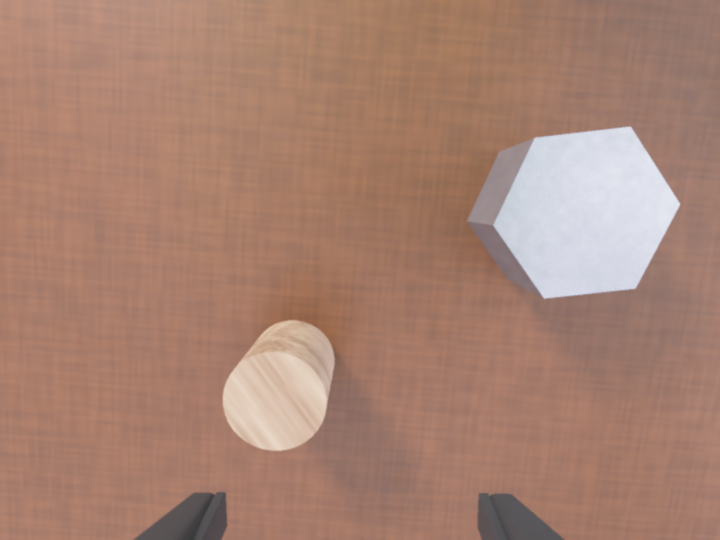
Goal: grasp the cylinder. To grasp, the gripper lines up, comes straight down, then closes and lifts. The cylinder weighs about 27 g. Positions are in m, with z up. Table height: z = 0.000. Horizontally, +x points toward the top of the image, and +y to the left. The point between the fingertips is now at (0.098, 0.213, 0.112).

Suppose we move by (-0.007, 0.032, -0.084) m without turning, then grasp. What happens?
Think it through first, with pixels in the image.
Open fingertips: (209, 380) and (338, 381)
Their height above the table: 0.028 m
Way in: clear.
The fingers overlap it by 0.016 m from their tips.
Width at the pads: 0.036 m
Once gripped, the pads press on it head-on.
Weight: about 27 g
Center of mass: (285, 378), 0.001 m horizontally from the middle of where it's gripped
The pads can hold that.
Answer: It's held firmly, and lifts cleanly.
